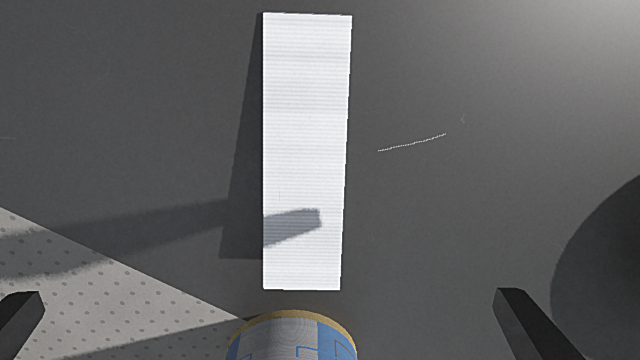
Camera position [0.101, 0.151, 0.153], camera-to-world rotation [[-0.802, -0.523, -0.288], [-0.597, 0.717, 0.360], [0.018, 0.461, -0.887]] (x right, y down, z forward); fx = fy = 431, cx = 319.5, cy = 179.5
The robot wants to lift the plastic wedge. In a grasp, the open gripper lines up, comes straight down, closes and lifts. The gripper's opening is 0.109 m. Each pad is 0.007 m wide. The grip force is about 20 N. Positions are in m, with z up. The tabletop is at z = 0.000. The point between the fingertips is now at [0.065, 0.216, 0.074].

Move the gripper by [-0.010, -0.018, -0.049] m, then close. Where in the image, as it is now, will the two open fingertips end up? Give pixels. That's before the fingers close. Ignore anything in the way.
[171, 176] and [497, 175]

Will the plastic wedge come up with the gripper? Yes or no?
No

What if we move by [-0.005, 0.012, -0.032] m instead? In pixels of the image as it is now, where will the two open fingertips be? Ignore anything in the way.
[98, 258] and [439, 256]

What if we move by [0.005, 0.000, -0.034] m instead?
[87, 215] and [442, 213]

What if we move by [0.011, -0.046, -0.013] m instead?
[104, 107] and [592, 107]
